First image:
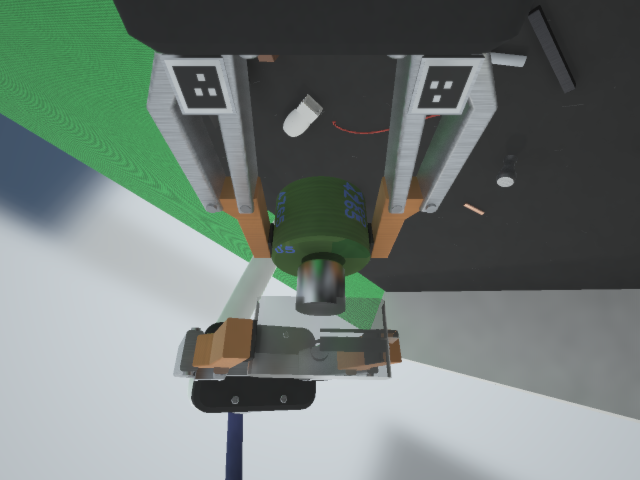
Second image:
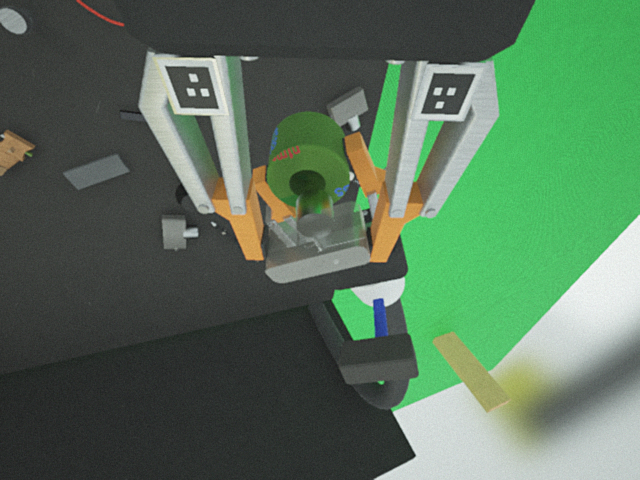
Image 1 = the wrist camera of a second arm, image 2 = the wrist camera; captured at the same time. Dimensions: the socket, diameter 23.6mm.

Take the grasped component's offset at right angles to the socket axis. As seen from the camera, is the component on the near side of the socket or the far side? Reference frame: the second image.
far

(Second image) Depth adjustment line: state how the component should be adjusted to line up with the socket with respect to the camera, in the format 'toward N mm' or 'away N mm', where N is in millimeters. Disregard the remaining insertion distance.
toward 8 mm

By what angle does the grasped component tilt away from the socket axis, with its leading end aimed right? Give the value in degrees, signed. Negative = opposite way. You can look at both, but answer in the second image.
-1

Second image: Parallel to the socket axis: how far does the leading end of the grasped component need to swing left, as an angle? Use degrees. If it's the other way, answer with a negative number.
-1

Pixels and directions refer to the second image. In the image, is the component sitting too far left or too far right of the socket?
Right

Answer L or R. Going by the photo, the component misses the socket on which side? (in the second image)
R
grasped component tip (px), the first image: [321, 268]
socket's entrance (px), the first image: [323, 261]
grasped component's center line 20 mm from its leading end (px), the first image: [320, 308]
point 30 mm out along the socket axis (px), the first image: [323, 318]
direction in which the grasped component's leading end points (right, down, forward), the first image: [0.02, -0.88, 0.48]
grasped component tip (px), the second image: [314, 201]
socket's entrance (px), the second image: [307, 184]
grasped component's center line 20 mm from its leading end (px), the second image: [315, 225]
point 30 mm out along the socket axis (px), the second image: [306, 219]
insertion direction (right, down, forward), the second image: [-0.01, -0.81, 0.59]
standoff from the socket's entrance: 0.008 m
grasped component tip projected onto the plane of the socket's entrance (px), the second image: [314, 193]
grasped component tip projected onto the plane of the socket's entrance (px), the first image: [321, 254]
